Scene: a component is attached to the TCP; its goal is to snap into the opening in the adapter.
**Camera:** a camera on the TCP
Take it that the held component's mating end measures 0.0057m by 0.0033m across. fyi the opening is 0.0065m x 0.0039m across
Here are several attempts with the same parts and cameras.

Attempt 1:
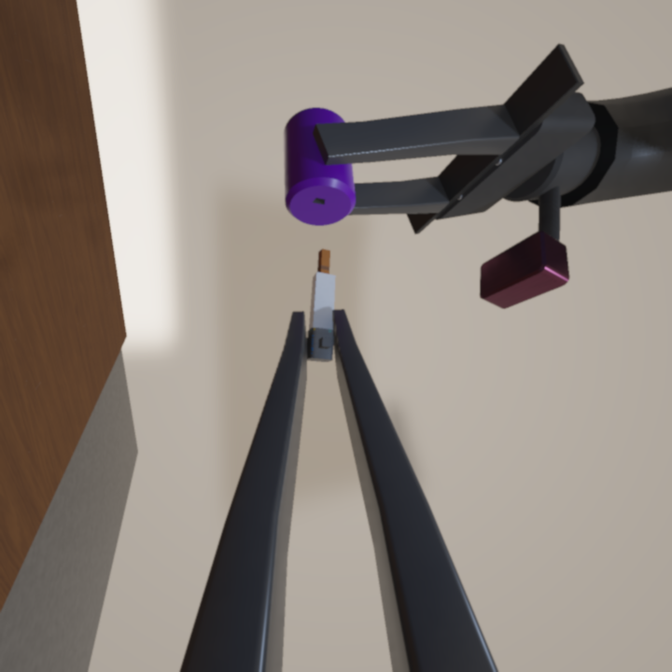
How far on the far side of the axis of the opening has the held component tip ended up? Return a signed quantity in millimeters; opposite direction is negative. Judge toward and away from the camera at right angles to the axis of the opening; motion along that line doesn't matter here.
-1.6
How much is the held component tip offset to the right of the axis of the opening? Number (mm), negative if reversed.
1.4
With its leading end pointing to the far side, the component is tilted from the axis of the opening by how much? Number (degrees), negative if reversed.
-1.1
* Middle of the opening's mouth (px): [319, 201]
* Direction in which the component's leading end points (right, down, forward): [0.04, -0.98, 0.22]

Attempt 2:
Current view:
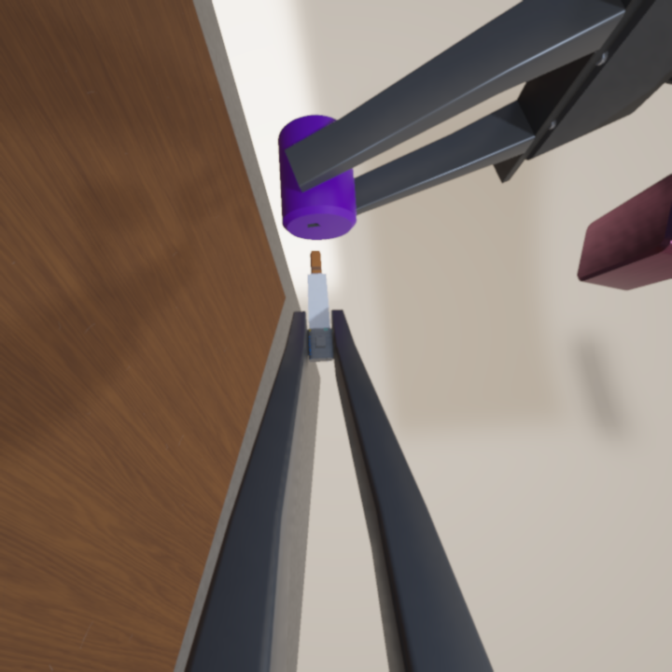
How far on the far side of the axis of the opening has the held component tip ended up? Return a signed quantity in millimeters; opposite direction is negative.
1.2
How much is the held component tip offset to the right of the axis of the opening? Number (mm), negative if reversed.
0.3
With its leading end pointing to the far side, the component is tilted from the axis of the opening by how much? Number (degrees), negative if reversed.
10.3
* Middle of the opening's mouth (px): [313, 225]
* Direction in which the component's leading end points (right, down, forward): [-0.06, -0.97, 0.23]

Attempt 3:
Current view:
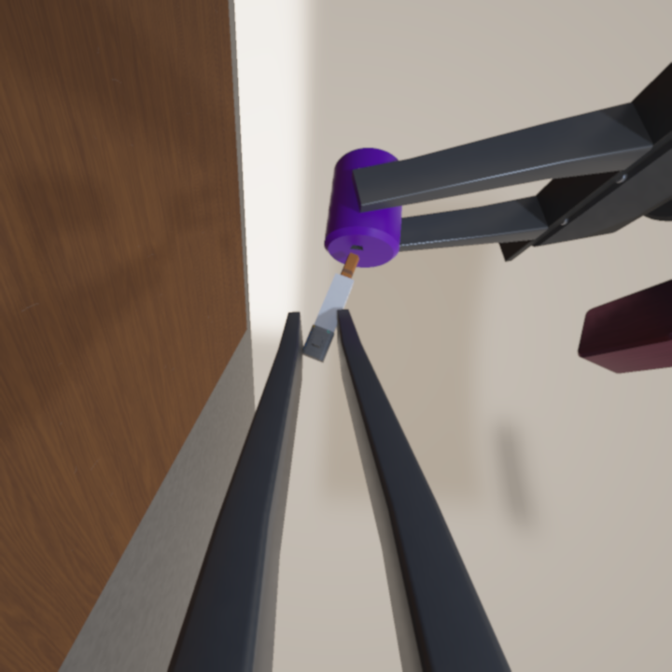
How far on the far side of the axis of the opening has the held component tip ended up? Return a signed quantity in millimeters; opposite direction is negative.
1.4
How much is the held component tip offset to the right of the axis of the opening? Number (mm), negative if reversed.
-1.0
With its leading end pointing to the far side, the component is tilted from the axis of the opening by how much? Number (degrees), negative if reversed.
-0.7
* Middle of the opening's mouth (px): [357, 247]
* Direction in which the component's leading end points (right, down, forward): [0.36, -0.91, 0.19]

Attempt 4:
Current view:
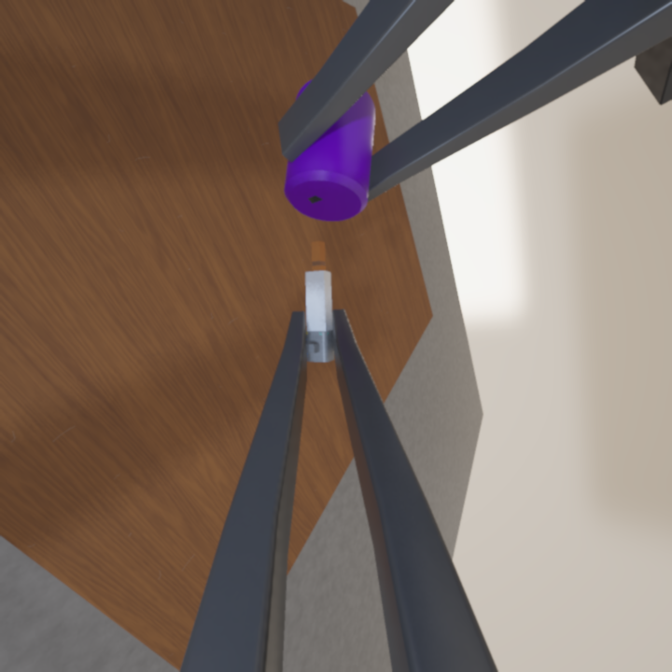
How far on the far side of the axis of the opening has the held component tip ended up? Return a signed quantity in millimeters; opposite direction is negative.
3.3
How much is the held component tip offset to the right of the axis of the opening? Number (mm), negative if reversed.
3.2
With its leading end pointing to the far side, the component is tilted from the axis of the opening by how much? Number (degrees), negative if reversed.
-10.4
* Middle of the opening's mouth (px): [314, 199]
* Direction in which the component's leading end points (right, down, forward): [-0.02, -1.00, -0.08]

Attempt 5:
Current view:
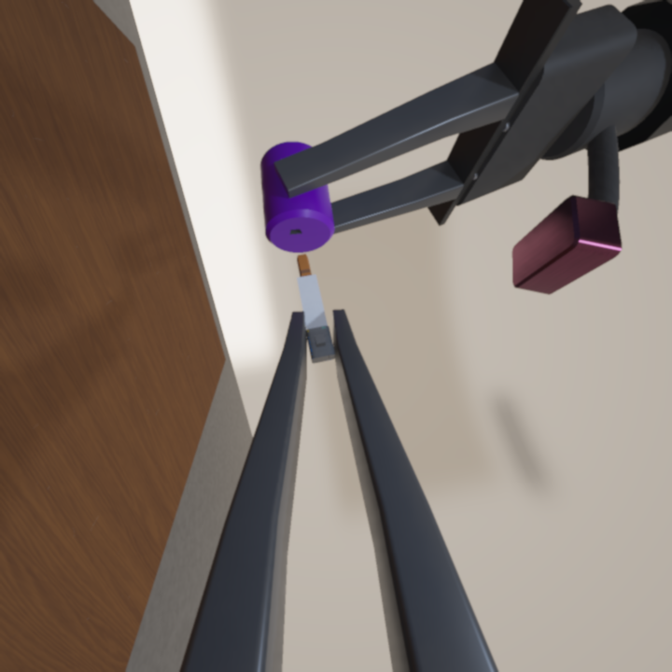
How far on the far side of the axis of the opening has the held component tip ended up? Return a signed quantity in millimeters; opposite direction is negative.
-4.3
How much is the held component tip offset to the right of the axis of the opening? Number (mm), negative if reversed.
1.7
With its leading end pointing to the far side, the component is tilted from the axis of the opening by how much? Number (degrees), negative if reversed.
2.6
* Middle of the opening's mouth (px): [295, 231]
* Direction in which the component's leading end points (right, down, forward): [-0.21, -0.93, 0.30]

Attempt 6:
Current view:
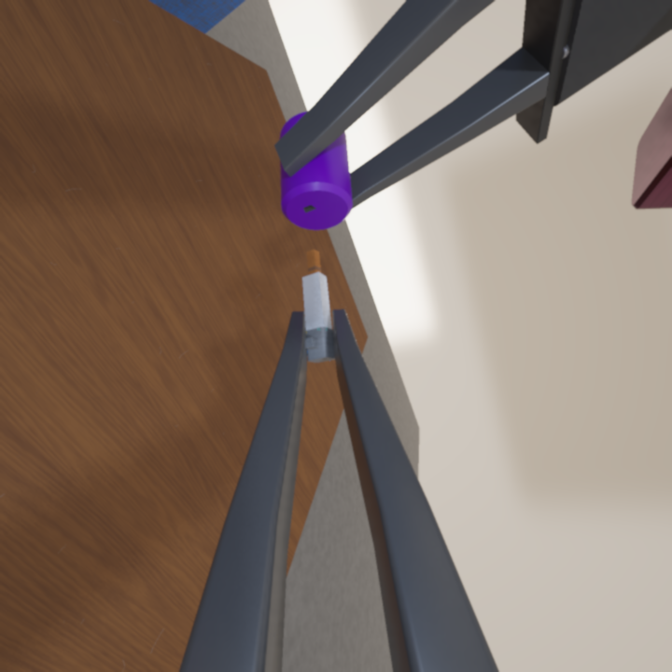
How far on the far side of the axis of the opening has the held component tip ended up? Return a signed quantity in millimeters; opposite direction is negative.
-2.3
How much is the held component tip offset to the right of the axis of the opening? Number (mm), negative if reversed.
0.5
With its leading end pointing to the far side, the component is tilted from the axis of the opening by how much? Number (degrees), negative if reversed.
0.3
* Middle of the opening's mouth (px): [309, 208]
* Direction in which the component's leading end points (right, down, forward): [-0.10, -0.97, 0.23]

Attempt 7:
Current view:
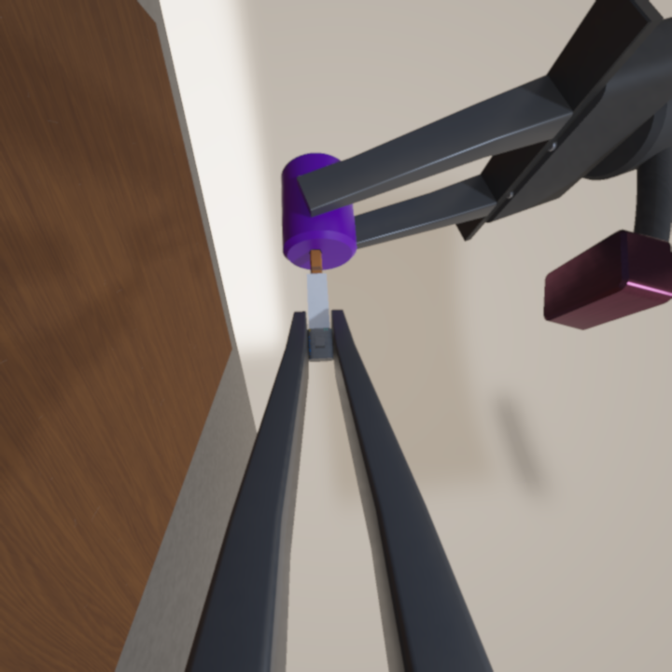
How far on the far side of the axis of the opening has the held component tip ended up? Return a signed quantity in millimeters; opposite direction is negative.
0.0
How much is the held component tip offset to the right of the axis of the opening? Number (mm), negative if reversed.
0.0
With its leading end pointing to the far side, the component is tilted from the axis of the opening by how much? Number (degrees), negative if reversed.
0.0
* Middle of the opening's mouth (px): [315, 251]
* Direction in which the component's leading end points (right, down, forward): [-0.06, -0.97, 0.23]

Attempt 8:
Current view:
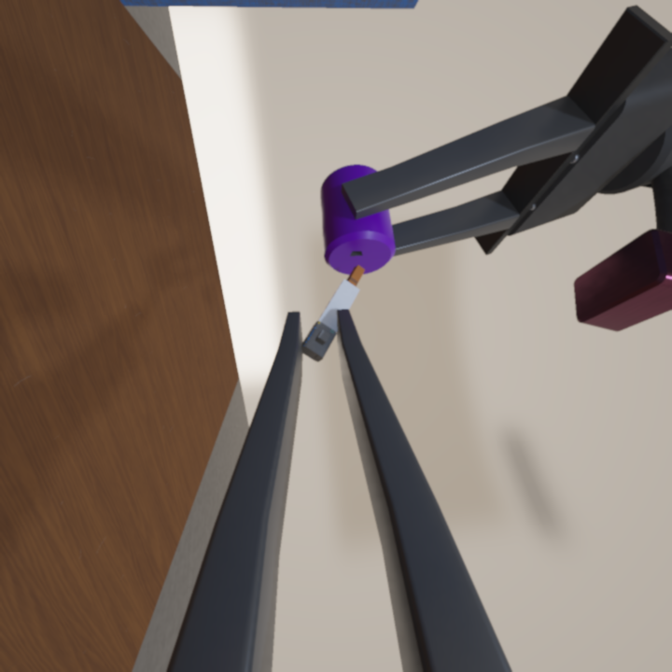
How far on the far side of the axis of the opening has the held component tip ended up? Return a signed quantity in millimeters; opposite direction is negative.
3.5
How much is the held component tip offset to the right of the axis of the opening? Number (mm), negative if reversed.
1.1
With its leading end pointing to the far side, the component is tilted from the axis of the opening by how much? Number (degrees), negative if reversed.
12.5
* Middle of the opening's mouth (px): [356, 253]
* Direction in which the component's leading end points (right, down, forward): [0.44, -0.79, 0.42]
